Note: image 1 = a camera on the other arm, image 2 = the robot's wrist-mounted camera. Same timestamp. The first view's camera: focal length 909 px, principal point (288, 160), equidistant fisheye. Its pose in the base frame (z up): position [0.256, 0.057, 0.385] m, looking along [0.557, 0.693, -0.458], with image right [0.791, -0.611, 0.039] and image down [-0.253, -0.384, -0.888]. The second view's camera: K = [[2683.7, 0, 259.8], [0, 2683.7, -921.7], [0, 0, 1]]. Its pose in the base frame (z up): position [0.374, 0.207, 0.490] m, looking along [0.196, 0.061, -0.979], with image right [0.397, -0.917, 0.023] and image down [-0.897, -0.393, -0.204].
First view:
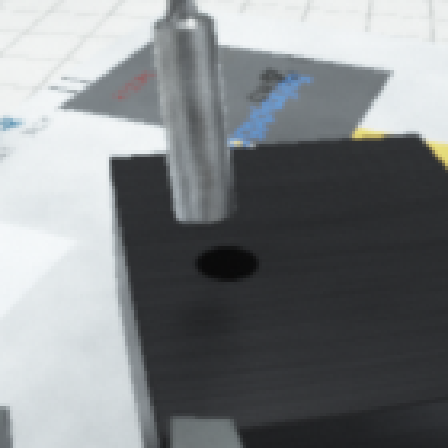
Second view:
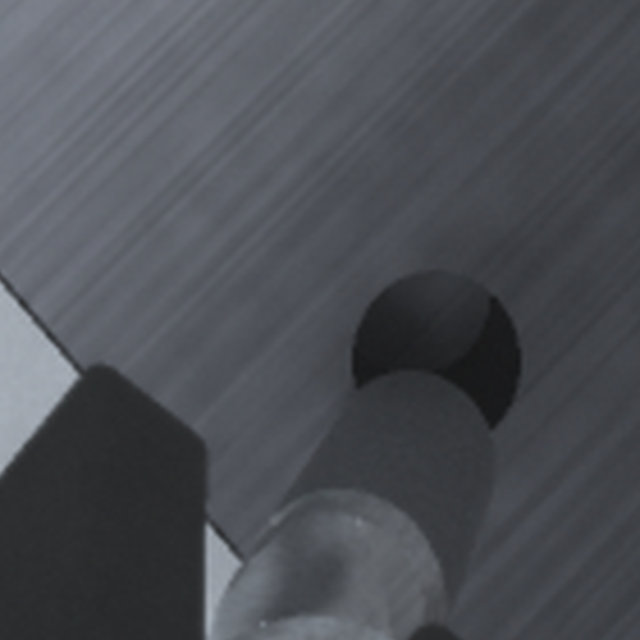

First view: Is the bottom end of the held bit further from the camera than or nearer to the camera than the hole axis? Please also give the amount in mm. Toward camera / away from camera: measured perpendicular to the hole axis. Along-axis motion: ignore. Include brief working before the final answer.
The first view: leading end at (206, 216), hole at (227, 263)
The second view: leading end at (414, 458), hole at (436, 361)
Let g be the gap along the axis, d the offset away from the first view's camera, and s the offset to the right in the first view
s ≈ -3.8 mm
In the first view it looks 8.2 mm out along the axis: 0.83 g + 0.56 d + 0.01 s = 8.2
In the second view it looks 4.9 mm out along the axis: 0.25 g - 0.94 d - 0.23 s = 4.9
Solving: g = 10.9 mm, d = -1.4 mm
Final answer: nearer, 1.4 mm

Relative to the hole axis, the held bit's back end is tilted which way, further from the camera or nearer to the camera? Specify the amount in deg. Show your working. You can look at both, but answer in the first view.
If it were straight, the held bit would be seen about 59° from end-on
It's seen about 69° from end-on
Its back end leans 69 - 59 = 10° further from the camera, so its leading end points nearer to the camera
Final answer: further, 10°

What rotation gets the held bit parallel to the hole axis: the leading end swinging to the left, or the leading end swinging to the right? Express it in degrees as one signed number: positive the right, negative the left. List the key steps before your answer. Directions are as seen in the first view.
Leading end at (206, 216)
30 mm back along its center line: (186, 52)
If it were straight, that would be at (206, 59)
The difference has a component of 20.9 px to the left
At about 6.01 px/mm, that's 20.9 / 6.01 = 3.5 mm
Its back end leans asin(3.5 / 30) = 7° that way, so its leading end points to the right
Final answer: -7

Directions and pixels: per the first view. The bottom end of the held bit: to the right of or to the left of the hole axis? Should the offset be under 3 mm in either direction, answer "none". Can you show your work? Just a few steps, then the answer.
Leading end at (206, 216), hole at (227, 263)
Gap along the axis ≈ 10.9 mm
Pushed straight in, it lands at (207, 267)
Its miss has a component of 20.3 px to the left
Scale that way ≈ 5.4 px/mm
Offset = 20.3 / 5.4 = 3.8 mm
Final answer: left

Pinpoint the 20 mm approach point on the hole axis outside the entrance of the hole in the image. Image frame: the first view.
(228, 168)

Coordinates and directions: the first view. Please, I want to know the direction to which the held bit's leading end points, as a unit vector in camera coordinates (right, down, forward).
[0.09, 0.94, 0.32]

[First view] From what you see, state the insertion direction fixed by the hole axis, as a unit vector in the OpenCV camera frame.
[-0.04, 0.89, 0.46]

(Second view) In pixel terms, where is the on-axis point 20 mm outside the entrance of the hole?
(464, 446)

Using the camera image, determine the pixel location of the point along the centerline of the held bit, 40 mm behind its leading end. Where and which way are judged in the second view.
(330, 628)

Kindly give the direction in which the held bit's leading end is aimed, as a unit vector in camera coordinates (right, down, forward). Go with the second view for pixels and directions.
[0.16, 0.27, 0.95]

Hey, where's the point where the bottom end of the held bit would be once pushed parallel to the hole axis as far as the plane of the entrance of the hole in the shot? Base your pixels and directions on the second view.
(402, 411)
